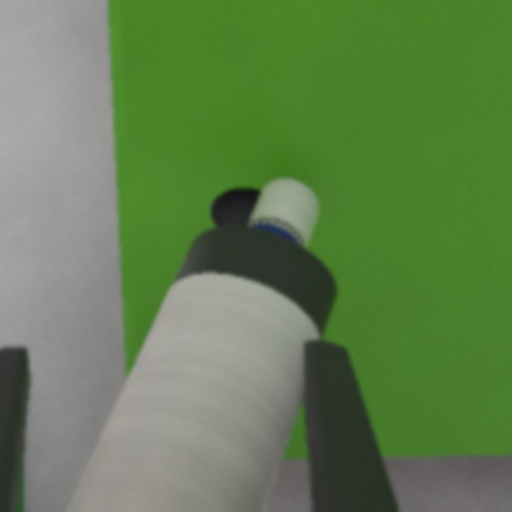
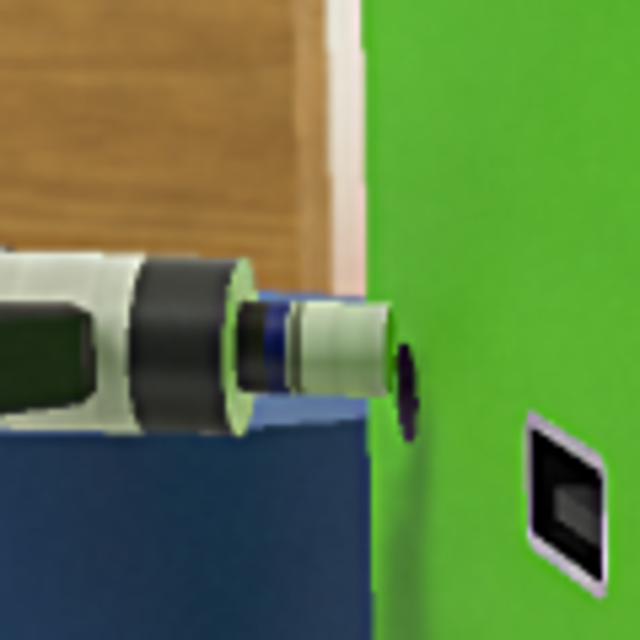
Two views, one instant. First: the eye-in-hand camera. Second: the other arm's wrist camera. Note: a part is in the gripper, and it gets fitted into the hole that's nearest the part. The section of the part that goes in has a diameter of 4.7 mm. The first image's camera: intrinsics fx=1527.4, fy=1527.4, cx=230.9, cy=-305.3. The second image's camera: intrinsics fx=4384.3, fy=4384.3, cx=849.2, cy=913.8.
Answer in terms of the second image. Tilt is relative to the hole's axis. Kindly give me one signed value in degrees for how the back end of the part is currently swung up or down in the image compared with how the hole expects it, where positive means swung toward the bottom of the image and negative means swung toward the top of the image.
-4°

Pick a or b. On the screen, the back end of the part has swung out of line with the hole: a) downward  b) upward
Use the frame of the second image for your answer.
b

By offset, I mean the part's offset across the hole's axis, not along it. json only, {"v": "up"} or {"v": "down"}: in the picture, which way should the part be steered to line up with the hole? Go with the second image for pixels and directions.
{"v": "down"}

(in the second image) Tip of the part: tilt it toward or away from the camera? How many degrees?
Away, 20°

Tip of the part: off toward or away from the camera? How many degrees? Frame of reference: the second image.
Toward, 20°

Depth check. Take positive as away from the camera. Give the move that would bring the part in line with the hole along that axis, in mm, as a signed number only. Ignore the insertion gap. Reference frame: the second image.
+4.1

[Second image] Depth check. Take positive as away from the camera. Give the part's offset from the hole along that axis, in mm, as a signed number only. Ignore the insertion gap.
-4.1

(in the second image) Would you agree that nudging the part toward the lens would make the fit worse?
Yes
